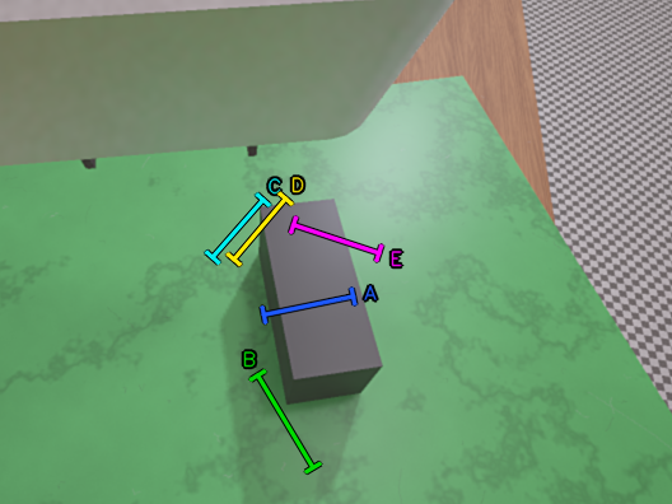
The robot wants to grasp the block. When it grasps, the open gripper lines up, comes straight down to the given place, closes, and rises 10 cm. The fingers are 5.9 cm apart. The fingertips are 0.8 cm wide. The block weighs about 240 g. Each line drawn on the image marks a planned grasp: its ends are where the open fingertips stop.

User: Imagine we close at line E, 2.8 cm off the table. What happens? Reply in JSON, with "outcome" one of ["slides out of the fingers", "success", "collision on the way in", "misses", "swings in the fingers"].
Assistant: {"outcome": "collision on the way in"}
